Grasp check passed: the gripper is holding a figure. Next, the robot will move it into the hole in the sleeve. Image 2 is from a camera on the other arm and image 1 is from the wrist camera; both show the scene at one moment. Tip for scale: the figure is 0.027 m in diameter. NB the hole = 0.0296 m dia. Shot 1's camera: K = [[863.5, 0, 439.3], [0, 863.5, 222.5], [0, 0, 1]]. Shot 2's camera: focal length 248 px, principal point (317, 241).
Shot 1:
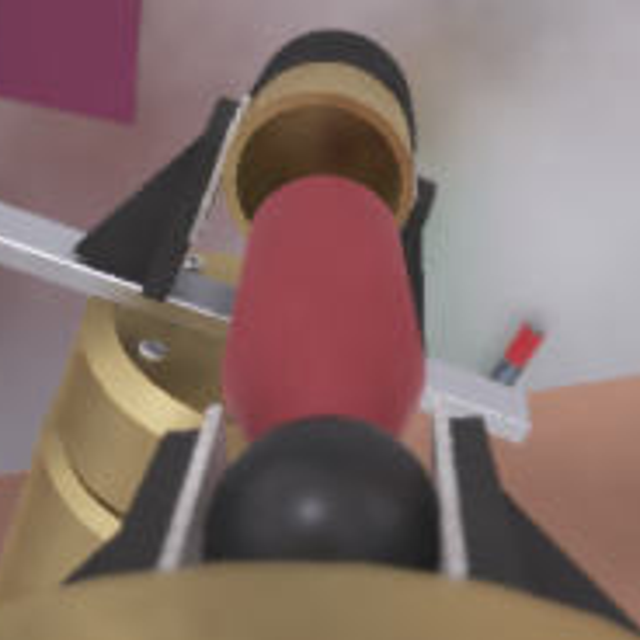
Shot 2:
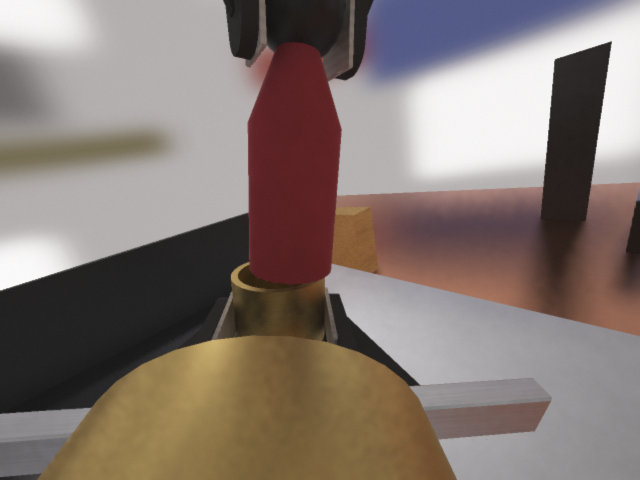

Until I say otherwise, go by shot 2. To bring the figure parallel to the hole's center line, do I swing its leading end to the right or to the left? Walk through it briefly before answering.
Leading end at (291, 268)
50 mm back along its center line: (296, 103)
If it were straight, that would be at (285, 102)
The difference has a component of 10.4 px to the right
At about 3.53 px/mm, that's 10.4 / 3.53 = 2.9 mm
Its back end leans asin(2.9 / 50) = 3° that way, so its leading end points to the left
Final answer: right
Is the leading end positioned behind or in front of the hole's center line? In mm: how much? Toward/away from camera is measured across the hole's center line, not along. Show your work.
Shot 2: leading end at (291, 268), hole at (279, 271)
Shot 1: leading end at (324, 245), hole at (319, 185)
Let g be the gap along the axis, d the offset away from shot 2's camera, and s the offset to the right in shot 2
s ≈ 4.2 mm
In shot 2 it looks 0.8 mm out along the axis: 0.93 g + 0.37 d - 0.01 s = 0.8
In shot 1 it looks 10.4 mm out along the axis: 0.33 g - 0.93 d + 0.13 s = 10.4
Solving: g = 4.5 mm, d = -9.0 mm
Final answer: in front, 9.0 mm
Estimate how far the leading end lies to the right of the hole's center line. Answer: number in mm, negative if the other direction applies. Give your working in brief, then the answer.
Leading end at (291, 268), hole at (279, 271)
Gap along the axis ≈ 4.5 mm
Pushed straight in, it lands at (291, 280)
Its miss has a component of 11.9 px to the right
Scale that way ≈ 2.83 px/mm
Offset = 11.9 / 2.83 = 4.2 mm
Final answer: +4.2
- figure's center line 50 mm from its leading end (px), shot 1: (324, 407)
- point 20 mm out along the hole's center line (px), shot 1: (311, 226)
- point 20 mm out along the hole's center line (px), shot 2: (276, 218)
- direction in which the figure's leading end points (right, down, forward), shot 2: [-0.06, 0.97, 0.25]
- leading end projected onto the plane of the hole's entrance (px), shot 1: (325, 236)
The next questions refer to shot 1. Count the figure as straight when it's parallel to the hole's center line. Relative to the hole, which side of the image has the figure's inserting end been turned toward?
Left
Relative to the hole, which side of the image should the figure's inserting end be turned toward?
Right
